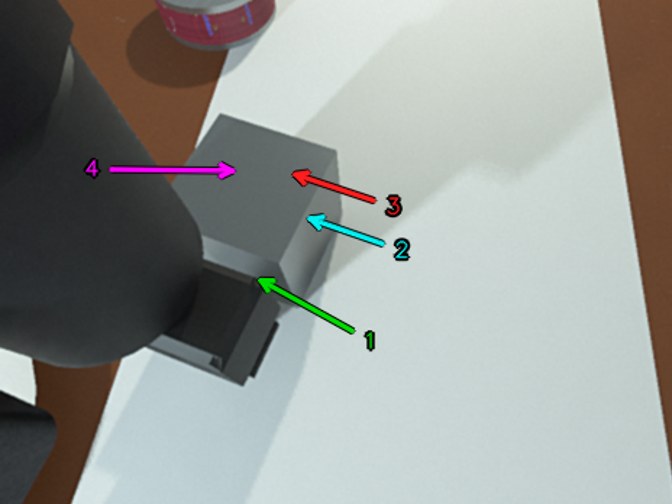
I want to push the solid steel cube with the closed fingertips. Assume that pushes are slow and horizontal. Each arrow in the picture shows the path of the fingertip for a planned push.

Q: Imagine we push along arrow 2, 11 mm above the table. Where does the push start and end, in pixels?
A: From (382, 243) to (310, 218)

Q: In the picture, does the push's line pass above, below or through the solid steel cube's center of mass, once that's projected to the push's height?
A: Above it

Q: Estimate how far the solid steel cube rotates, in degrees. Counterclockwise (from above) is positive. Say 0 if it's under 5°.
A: 20
